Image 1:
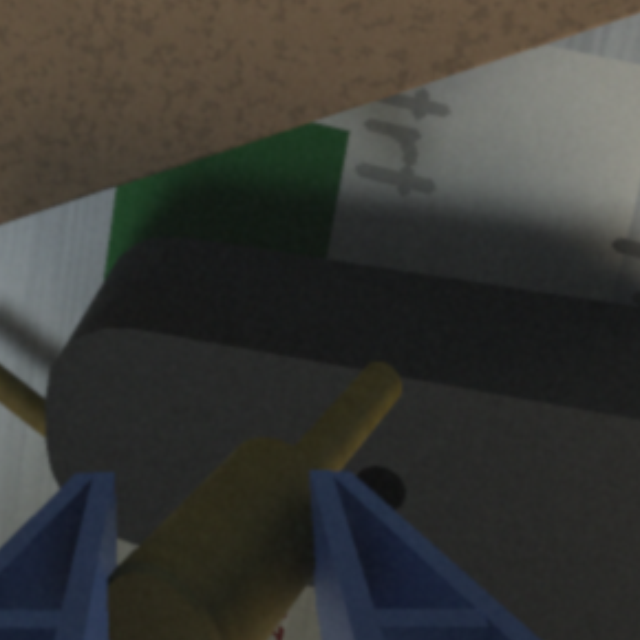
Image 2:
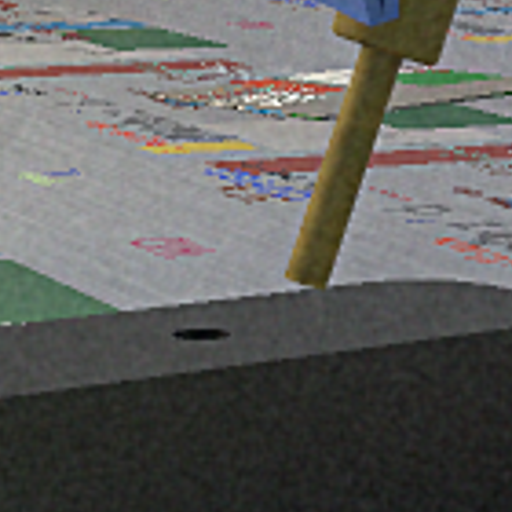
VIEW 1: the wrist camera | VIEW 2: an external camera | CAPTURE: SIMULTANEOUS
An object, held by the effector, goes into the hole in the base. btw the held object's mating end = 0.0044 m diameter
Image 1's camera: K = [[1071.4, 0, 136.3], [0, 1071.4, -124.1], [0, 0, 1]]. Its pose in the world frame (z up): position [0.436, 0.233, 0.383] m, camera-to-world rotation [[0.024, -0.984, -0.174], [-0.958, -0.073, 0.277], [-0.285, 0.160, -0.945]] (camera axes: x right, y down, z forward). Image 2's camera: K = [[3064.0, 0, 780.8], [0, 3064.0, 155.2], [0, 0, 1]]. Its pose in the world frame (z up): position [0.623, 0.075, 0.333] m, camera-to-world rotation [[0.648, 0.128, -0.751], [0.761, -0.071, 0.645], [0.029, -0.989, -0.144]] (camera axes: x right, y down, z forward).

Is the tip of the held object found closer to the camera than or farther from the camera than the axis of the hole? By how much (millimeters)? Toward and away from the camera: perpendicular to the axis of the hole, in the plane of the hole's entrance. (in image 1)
closer, 19.8 mm
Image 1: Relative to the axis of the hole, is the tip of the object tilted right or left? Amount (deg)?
right, 17.4 deg
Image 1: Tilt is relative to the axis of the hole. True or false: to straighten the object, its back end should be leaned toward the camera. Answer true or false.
false
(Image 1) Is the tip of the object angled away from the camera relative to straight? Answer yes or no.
yes
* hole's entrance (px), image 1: x=379, y=489
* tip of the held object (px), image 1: x=382, y=382
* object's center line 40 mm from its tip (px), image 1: x=194, y=602
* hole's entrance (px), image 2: x=201, y=334
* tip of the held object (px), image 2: x=305, y=283
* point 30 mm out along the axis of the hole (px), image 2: x=202, y=51
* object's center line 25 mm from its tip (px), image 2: x=384, y=46
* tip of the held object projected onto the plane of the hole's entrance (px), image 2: x=304, y=368
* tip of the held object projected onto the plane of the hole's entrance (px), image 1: x=387, y=336
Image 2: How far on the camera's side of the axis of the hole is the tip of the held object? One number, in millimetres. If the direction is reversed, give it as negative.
+16.8
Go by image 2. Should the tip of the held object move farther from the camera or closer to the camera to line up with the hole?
farther
